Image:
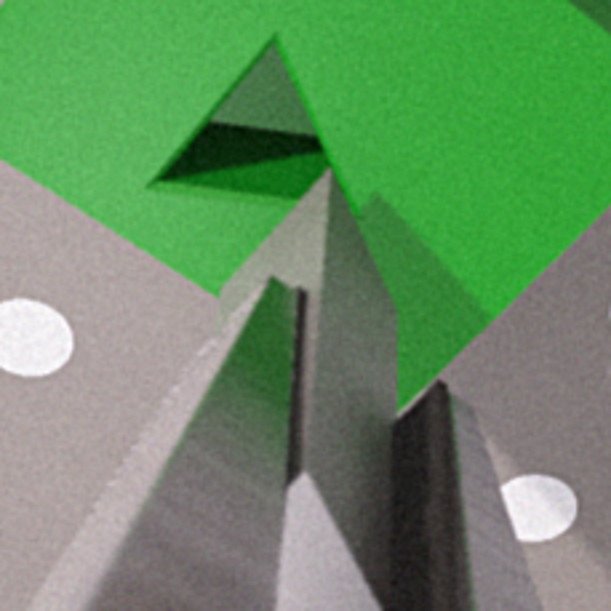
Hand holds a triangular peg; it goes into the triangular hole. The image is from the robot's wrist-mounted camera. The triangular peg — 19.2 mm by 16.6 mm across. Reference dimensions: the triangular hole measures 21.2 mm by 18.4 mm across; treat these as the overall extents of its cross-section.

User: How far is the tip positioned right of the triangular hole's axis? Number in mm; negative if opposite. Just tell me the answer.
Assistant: 7.5
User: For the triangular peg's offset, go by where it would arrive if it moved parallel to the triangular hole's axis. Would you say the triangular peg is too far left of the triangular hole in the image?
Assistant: No
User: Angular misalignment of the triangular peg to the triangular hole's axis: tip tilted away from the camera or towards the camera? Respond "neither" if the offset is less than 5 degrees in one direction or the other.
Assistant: neither
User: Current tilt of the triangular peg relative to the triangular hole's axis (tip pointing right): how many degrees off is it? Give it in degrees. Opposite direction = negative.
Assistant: 0
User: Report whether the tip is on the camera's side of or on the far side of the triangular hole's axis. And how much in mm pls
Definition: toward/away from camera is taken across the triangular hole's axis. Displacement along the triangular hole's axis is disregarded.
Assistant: Far side, 8.9 mm
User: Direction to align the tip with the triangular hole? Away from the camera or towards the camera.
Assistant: Towards
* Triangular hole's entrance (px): x=260, y=149
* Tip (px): x=316, y=257
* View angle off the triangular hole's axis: 29 degrees
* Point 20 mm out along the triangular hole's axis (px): x=241, y=251
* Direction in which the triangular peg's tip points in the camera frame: [-0.01, -0.46, 0.89]
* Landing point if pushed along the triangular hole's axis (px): x=319, y=229
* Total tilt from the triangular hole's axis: 1 degree
